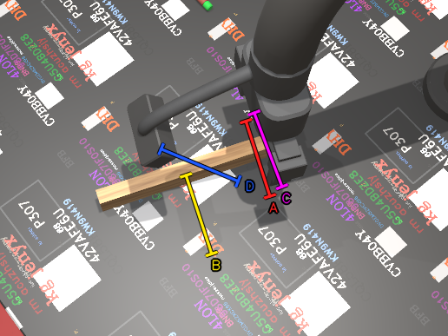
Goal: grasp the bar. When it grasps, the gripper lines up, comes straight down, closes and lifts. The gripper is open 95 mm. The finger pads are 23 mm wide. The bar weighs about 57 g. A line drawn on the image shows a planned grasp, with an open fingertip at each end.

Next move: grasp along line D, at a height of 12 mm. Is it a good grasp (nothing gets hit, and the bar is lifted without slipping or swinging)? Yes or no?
Yes
